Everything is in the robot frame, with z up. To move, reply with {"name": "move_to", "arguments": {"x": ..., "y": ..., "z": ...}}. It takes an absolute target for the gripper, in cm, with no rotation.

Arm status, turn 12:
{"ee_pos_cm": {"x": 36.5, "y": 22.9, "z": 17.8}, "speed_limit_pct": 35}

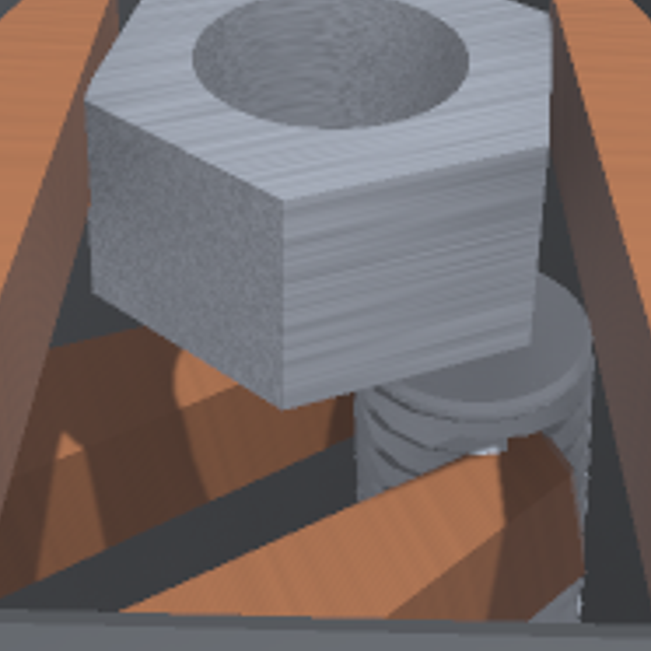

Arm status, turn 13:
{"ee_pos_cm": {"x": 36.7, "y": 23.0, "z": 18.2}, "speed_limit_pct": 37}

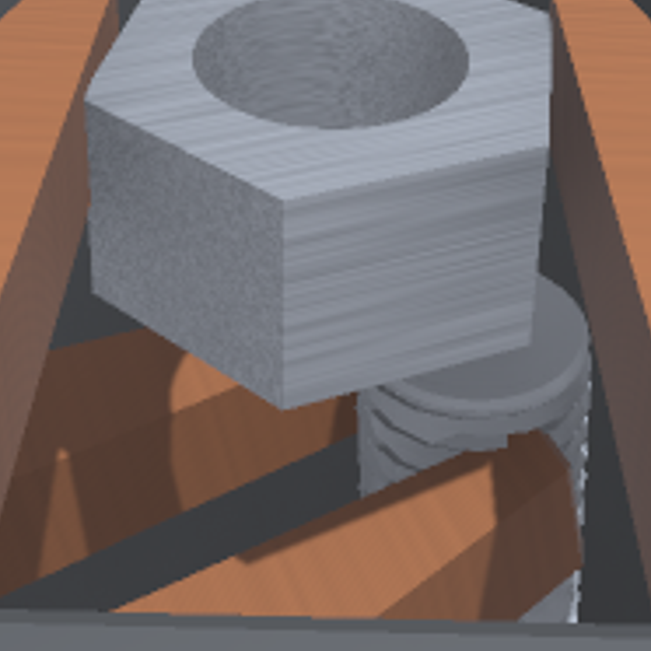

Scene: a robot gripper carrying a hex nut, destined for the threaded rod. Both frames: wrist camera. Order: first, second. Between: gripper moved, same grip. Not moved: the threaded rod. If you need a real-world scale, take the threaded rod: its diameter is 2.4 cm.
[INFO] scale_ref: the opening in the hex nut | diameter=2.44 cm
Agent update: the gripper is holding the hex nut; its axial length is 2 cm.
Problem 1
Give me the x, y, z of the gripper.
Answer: {"x": 36.7, "y": 23.0, "z": 18.2}
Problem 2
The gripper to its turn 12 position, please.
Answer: {"name": "move_to", "arguments": {"x": 36.5, "y": 22.9, "z": 17.8}}
